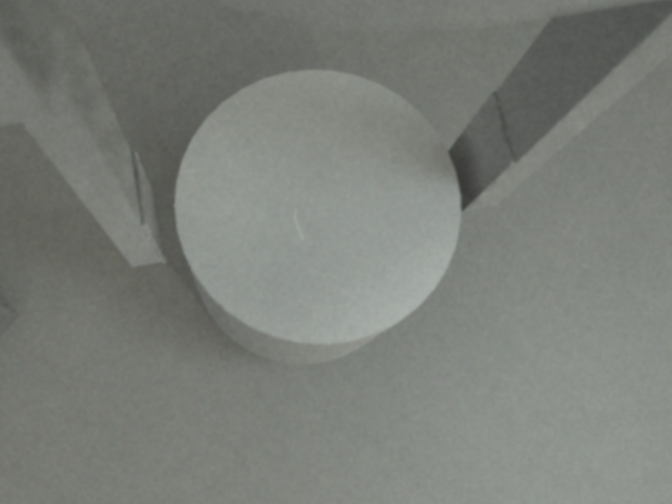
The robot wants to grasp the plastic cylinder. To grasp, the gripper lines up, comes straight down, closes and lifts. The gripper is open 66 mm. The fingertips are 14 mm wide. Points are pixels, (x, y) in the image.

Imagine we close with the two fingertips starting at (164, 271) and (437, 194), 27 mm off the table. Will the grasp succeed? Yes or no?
Yes
